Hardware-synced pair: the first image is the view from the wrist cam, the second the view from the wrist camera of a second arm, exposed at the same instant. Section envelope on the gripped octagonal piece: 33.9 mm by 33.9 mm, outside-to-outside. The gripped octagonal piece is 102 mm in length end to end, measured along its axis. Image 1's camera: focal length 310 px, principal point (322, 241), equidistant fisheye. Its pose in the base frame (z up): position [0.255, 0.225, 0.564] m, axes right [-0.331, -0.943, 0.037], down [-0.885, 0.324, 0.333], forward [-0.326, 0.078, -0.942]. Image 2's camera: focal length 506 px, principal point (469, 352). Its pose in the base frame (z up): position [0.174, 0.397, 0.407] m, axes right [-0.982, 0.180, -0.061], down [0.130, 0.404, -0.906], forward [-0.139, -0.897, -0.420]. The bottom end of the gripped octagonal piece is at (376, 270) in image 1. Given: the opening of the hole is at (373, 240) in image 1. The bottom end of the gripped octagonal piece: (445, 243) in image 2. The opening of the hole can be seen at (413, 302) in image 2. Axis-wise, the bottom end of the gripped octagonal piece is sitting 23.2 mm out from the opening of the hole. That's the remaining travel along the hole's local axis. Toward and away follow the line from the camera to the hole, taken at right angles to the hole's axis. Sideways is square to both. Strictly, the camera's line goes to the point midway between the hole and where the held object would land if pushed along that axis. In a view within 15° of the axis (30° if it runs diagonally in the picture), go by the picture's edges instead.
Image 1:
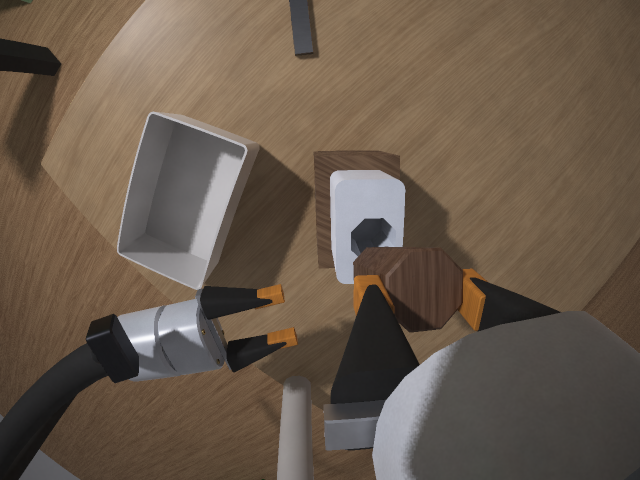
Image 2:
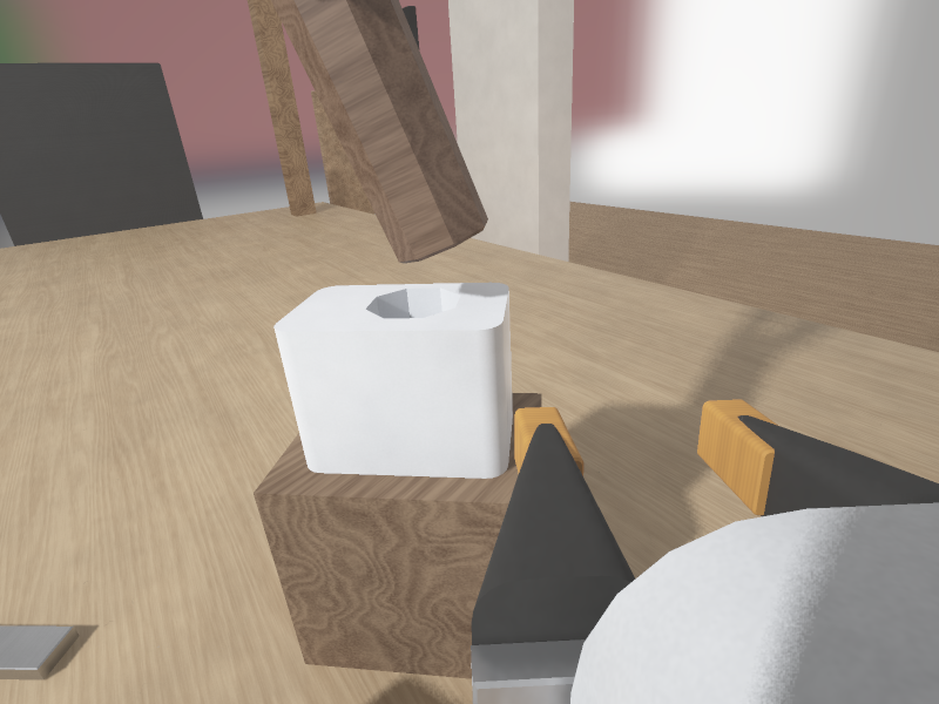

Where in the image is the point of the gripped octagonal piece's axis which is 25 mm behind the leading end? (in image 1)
(384, 273)
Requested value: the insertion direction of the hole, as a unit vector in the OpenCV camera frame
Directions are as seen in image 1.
[-0.04, -0.33, 0.94]
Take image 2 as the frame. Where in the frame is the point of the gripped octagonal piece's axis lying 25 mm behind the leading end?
(415, 177)
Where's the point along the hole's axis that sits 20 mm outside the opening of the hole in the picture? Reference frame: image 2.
(408, 251)
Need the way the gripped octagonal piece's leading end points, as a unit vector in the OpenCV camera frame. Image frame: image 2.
[0.40, 0.85, 0.34]
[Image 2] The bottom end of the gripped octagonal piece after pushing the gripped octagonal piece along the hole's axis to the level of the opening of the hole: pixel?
(450, 303)
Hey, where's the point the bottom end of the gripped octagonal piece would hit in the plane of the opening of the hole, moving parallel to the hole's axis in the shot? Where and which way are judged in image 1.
(370, 258)
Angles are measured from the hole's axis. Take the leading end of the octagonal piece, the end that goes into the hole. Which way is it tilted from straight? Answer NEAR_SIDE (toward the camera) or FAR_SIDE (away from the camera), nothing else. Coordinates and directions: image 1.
FAR_SIDE
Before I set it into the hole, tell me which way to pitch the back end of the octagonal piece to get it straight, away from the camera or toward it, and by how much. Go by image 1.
Away from the camera by 18°
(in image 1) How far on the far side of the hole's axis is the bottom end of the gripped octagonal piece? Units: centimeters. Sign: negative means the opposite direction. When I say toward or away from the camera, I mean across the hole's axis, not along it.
1.2
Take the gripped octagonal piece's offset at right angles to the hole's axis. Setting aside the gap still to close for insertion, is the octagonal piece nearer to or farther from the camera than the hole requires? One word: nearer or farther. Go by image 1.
farther
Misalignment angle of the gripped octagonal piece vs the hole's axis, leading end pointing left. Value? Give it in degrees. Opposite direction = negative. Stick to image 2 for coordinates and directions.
-20
